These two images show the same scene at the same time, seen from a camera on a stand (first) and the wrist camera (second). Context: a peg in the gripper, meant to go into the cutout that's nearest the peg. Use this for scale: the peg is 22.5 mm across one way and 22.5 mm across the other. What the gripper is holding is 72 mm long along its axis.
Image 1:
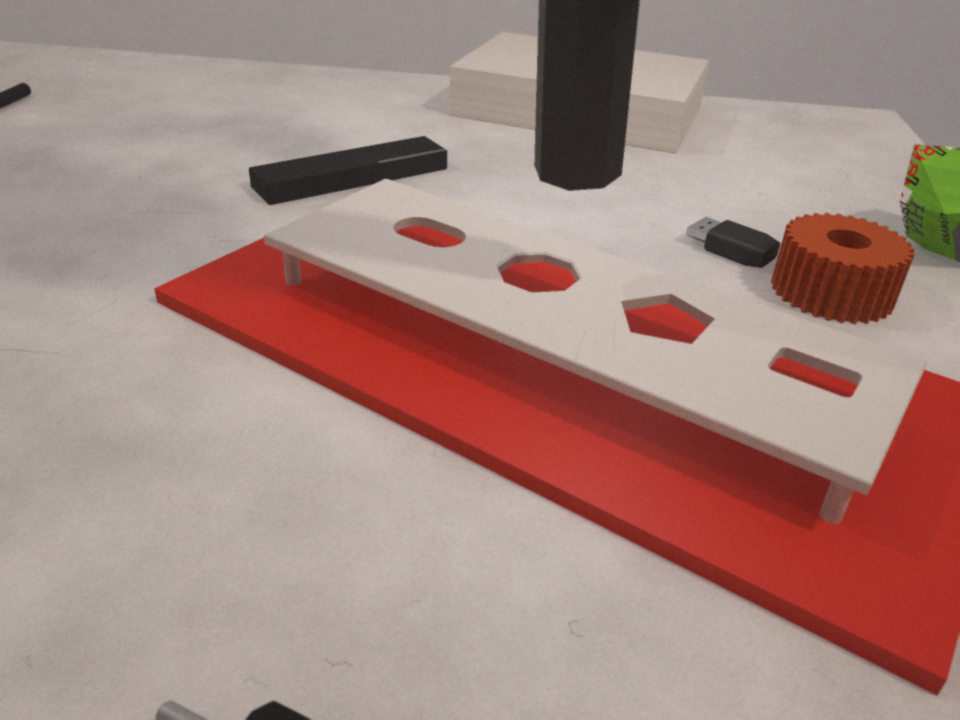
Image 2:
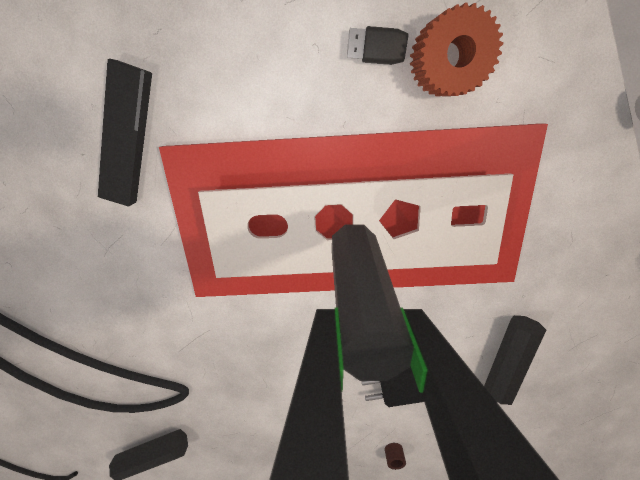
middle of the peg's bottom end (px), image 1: [577, 170]
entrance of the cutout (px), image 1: [538, 271]
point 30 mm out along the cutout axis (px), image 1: [547, 177]
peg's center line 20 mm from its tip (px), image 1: [582, 99]
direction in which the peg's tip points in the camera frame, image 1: [0.02, 0.77, 0.64]
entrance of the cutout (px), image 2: [334, 223]
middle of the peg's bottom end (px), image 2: [353, 243]
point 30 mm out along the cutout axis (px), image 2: [336, 243]
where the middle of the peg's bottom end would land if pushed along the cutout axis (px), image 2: [347, 220]
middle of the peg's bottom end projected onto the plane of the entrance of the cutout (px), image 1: [565, 278]
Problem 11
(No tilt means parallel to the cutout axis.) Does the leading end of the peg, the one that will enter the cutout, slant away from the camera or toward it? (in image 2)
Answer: toward
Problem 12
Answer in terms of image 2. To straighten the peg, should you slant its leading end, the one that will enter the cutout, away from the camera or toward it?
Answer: away
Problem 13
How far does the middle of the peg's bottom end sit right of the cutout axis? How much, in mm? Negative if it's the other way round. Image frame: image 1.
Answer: 8.0
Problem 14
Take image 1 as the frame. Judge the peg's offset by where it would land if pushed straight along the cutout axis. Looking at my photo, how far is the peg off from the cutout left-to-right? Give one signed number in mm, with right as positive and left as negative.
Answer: +8.0 mm
